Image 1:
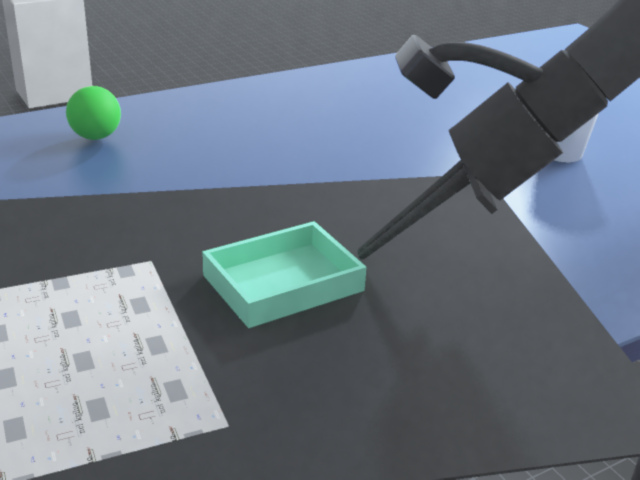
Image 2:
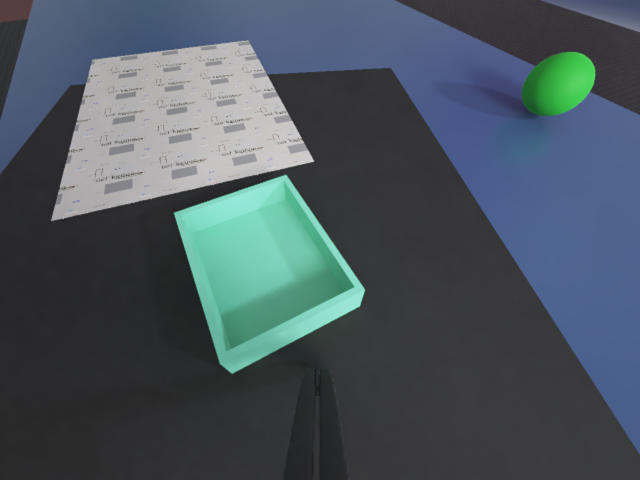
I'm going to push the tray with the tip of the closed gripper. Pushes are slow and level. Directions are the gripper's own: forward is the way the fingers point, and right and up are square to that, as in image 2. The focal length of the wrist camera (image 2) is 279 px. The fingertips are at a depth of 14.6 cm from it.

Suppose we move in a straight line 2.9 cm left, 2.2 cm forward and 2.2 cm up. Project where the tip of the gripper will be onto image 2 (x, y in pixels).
(270, 313)

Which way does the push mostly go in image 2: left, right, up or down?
up

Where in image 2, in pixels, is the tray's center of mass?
(264, 261)

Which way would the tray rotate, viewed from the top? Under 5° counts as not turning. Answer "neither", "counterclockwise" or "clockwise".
clockwise

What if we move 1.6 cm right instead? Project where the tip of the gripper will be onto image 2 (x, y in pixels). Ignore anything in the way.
(349, 372)

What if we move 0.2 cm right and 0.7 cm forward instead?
(320, 364)

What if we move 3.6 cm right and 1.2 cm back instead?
(393, 388)
